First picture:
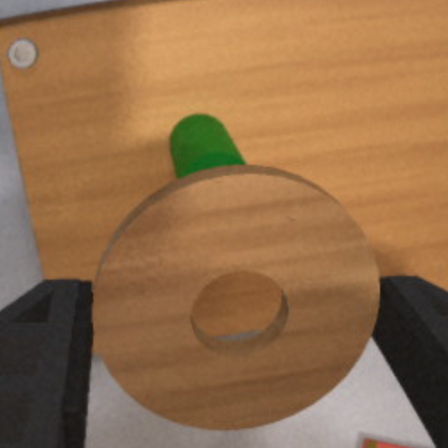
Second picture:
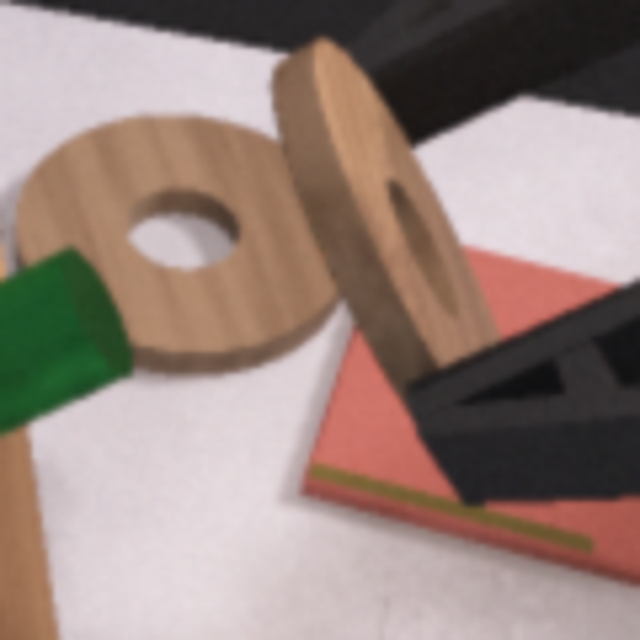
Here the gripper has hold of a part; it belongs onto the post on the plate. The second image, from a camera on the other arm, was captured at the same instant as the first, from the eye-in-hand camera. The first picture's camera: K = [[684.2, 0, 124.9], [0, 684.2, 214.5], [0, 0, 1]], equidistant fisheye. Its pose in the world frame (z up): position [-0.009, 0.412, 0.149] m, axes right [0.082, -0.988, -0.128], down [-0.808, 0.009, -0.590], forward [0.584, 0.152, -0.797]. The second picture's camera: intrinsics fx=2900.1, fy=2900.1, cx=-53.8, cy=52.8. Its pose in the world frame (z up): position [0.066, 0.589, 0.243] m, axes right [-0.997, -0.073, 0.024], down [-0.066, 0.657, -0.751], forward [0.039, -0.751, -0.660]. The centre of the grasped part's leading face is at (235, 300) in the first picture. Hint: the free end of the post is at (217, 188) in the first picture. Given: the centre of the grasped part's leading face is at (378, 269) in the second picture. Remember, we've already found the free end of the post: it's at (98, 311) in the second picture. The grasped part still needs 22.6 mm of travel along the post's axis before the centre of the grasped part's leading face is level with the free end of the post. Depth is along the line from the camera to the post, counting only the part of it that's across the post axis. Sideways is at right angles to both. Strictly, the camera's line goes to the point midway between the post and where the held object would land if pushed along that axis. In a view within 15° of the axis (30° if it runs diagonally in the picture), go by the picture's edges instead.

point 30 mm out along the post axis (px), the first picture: (247, 266)
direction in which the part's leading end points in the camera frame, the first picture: [0.00, -0.36, 0.93]
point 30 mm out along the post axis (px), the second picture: (410, 163)
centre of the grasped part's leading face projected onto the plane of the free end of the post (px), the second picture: (147, 376)
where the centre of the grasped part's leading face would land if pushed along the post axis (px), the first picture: (215, 237)
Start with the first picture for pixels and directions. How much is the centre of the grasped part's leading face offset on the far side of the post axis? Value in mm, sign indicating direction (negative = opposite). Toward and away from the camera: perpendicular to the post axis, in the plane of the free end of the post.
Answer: +8.2
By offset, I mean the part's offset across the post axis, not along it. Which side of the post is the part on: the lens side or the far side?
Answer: the far side
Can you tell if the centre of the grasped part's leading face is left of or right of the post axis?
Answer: left
